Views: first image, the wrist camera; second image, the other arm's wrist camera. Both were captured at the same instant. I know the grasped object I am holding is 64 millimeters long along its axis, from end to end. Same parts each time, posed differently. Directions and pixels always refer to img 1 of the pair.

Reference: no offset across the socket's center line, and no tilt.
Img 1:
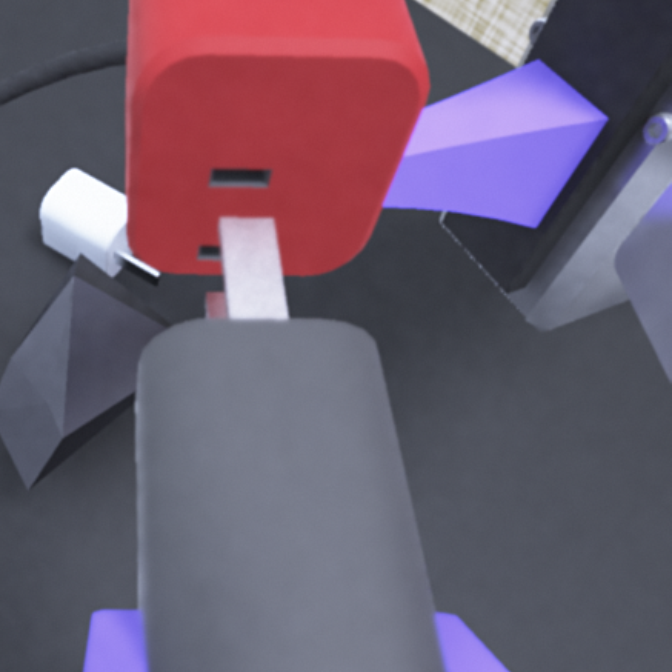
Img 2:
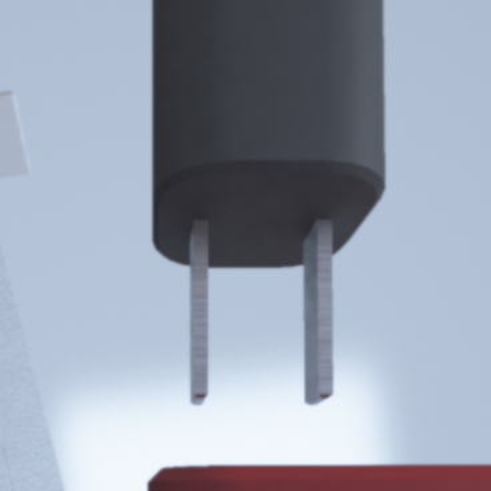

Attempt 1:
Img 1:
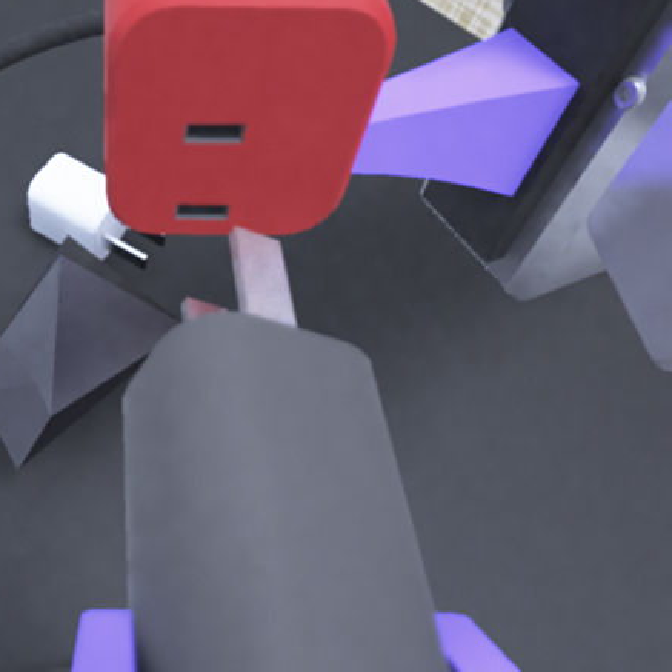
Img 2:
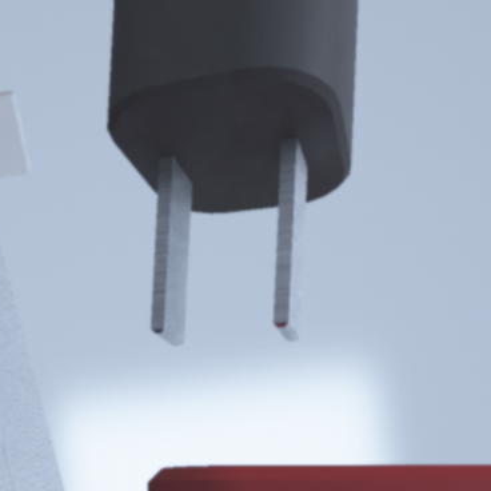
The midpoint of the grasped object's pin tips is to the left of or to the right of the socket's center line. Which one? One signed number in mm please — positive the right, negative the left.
1.1
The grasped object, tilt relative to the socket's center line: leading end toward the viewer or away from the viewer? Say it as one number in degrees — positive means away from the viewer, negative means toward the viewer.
2.8
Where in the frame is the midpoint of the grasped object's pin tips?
[227, 272]
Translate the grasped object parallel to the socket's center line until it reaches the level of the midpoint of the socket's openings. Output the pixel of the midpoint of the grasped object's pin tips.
[219, 197]

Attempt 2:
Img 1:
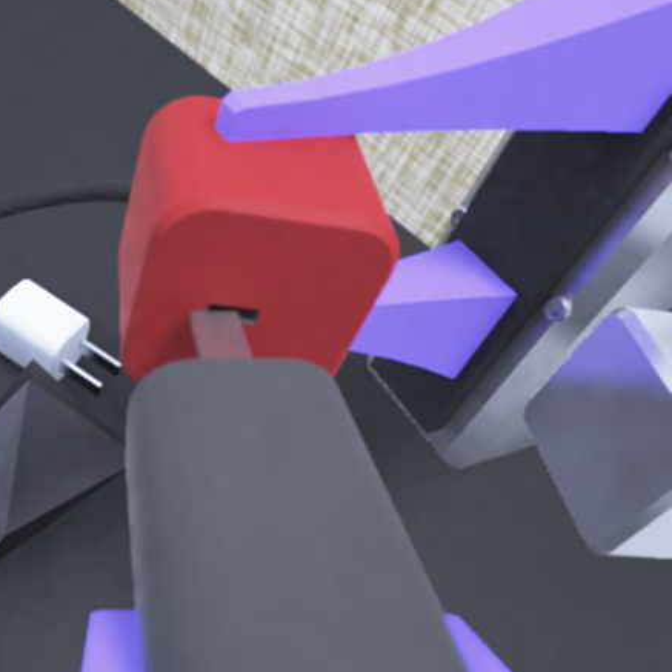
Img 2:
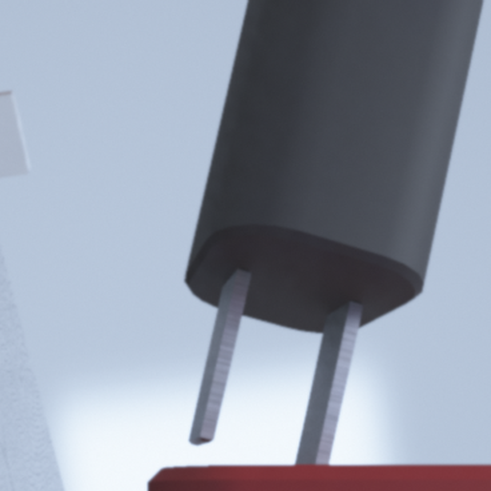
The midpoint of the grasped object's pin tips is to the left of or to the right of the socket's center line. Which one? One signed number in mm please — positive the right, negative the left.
-1.6
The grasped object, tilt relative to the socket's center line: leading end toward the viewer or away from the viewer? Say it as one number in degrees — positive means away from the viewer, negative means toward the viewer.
12.3
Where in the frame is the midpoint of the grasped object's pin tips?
[209, 354]
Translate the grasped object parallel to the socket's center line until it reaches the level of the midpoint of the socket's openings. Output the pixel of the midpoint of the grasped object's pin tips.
[208, 346]

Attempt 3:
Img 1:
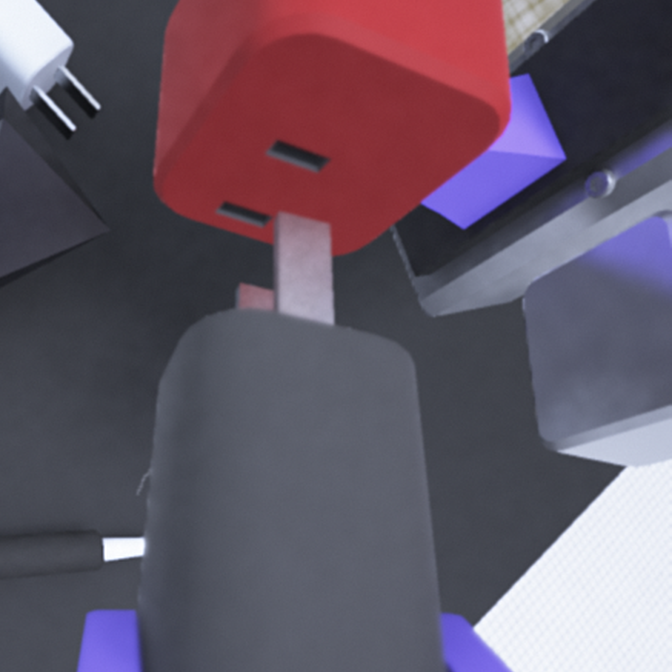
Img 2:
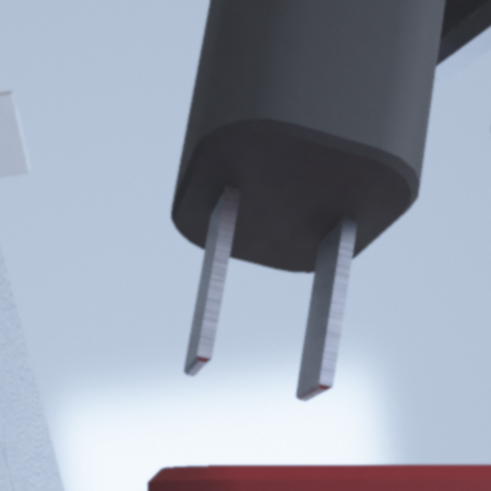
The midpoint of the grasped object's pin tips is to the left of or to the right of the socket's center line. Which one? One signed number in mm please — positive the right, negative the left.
1.5
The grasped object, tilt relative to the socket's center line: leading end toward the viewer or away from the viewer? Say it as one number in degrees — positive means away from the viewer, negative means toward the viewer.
11.5
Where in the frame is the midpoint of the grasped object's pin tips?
[280, 257]
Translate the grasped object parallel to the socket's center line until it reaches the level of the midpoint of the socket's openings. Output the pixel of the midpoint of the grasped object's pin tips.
[281, 195]

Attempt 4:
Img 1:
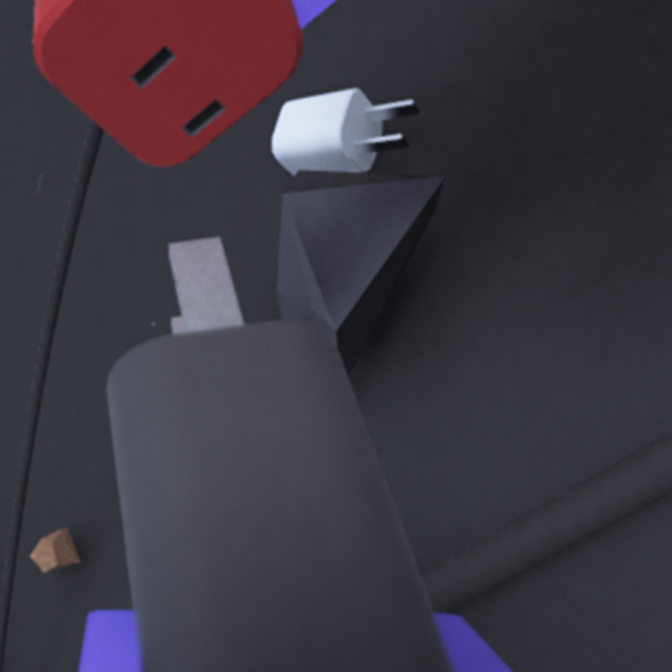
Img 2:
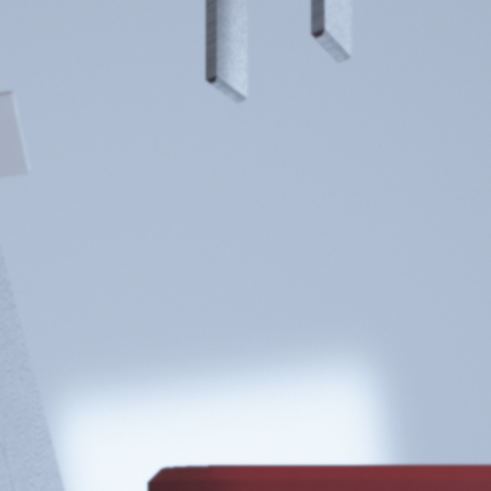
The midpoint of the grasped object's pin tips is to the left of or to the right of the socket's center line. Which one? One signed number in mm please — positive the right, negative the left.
-1.2
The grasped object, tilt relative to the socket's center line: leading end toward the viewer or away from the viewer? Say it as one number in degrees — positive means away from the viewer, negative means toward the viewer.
2.5
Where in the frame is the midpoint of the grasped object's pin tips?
[193, 282]
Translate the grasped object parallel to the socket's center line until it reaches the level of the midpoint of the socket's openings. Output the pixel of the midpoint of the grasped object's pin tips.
[170, 85]

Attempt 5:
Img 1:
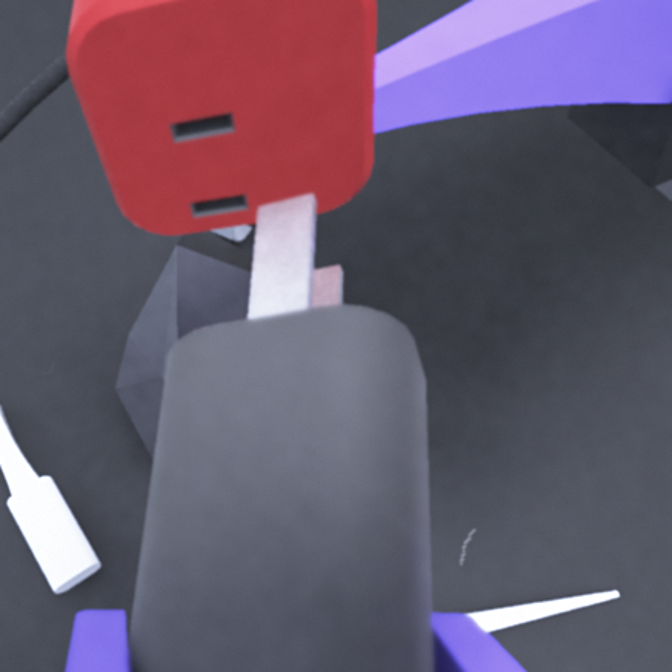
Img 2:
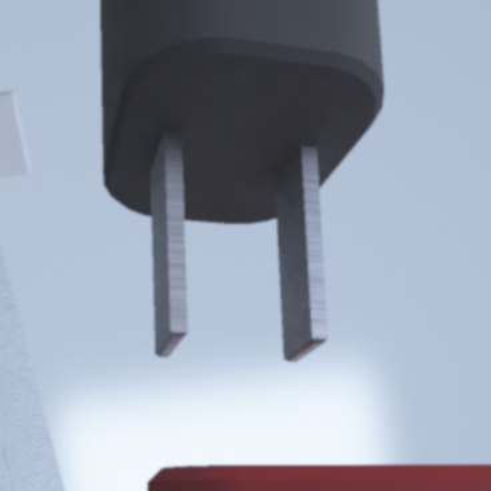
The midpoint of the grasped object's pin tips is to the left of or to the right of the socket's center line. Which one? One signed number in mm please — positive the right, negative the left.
10.9
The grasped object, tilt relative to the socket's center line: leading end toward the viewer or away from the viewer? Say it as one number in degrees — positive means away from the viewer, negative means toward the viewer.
-2.0
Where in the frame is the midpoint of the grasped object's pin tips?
[302, 238]
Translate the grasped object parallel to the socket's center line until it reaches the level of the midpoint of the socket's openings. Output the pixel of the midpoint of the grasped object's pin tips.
[299, 175]
